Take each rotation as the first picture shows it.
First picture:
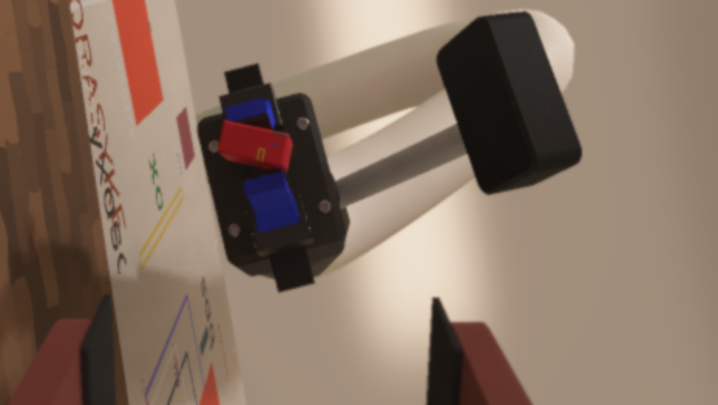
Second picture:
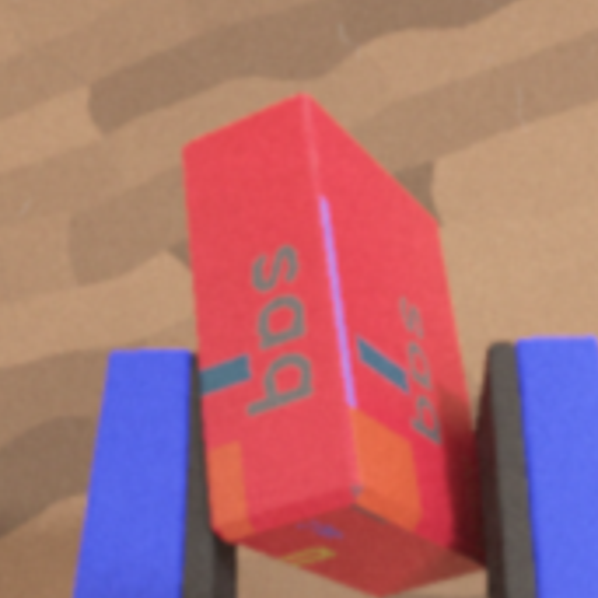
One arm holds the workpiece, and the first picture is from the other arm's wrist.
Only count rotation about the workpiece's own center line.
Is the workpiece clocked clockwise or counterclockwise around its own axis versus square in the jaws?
Clockwise
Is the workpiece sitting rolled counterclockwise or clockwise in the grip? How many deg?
Clockwise, 27 deg
